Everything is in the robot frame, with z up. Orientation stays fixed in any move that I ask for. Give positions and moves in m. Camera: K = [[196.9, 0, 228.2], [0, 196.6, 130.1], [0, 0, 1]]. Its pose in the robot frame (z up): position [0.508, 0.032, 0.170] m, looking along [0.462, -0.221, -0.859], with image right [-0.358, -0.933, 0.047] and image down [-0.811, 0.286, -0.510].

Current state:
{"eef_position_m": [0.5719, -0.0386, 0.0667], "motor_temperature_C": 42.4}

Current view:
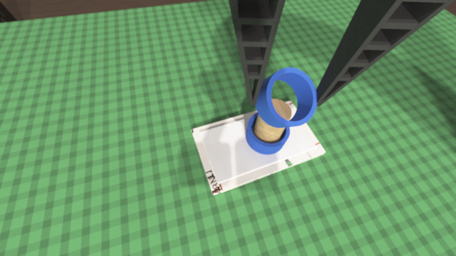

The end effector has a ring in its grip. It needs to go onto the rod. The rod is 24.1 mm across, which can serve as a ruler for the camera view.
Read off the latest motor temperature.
42.4 C
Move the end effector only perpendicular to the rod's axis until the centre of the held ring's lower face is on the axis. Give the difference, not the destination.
[0.0011, -0.0022, 0.0000]
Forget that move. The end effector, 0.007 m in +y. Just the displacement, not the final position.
[0.0000, 0.0070, 0.0000]
